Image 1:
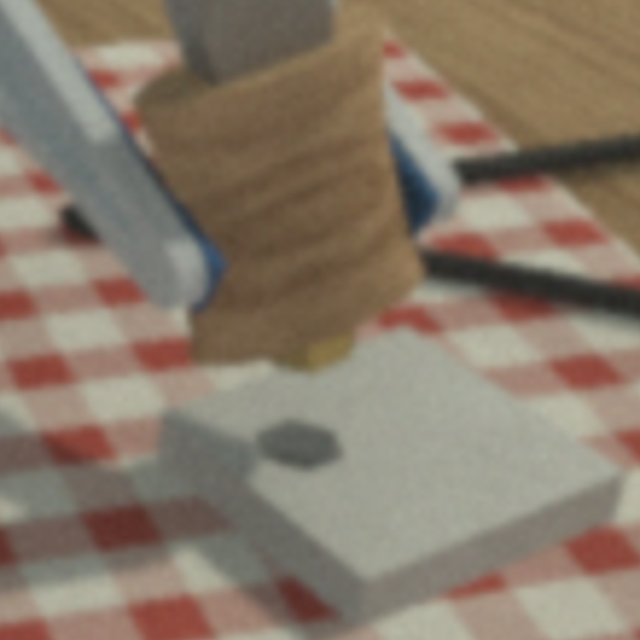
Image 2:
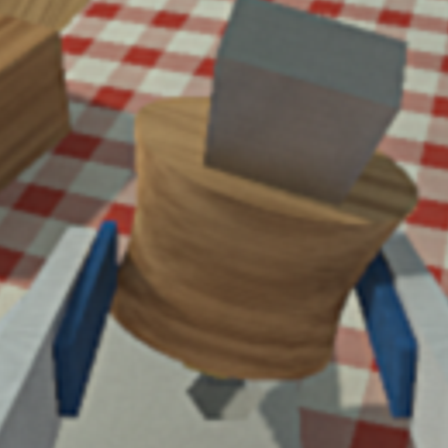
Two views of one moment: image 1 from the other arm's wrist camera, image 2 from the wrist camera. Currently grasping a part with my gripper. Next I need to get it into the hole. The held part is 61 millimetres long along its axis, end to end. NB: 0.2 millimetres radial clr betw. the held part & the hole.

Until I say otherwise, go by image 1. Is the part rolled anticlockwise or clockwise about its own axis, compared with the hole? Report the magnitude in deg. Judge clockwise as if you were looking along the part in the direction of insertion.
11° clockwise
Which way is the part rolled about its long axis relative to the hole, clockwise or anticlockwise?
clockwise
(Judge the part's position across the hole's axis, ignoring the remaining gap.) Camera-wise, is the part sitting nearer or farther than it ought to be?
farther
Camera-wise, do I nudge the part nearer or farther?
nearer
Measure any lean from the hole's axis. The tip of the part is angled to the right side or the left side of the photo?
It is angled to the right side.
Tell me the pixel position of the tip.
(313, 350)
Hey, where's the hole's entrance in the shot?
(299, 444)
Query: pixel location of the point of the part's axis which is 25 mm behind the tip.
(283, 190)
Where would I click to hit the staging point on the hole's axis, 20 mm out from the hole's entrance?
(314, 323)
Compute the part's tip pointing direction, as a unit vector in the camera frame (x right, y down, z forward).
[0.26, 0.81, 0.52]
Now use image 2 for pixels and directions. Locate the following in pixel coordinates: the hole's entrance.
(225, 392)
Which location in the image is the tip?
(212, 345)
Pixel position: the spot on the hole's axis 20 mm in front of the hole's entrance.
(224, 311)
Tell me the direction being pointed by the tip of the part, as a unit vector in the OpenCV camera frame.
[-0.20, 0.70, 0.69]
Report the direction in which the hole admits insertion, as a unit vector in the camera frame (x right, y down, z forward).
[-0.01, 0.82, 0.57]
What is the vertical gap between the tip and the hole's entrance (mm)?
14
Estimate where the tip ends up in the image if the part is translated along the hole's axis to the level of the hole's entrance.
(213, 400)
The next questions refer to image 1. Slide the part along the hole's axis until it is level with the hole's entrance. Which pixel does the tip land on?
(302, 435)
